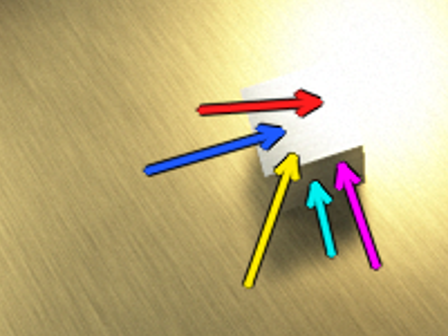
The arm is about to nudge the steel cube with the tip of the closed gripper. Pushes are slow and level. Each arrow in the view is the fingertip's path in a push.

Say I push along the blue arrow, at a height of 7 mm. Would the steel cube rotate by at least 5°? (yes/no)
yes
